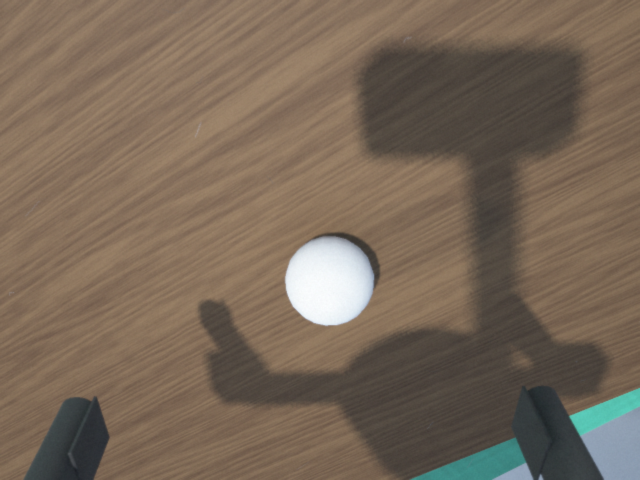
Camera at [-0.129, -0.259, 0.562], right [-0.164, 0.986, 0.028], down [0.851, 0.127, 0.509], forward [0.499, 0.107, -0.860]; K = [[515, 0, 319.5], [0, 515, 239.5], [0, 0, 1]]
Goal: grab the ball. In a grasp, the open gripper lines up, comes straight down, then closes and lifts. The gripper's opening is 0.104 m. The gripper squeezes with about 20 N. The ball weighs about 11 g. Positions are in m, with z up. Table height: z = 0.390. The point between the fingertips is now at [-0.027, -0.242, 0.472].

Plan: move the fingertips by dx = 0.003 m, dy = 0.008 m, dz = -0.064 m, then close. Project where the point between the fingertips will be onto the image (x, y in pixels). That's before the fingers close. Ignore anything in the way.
[330, 278]

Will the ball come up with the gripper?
Yes

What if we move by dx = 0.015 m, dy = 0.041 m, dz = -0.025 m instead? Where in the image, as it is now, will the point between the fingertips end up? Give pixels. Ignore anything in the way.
[430, 393]

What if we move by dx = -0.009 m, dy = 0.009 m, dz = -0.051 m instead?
[339, 273]
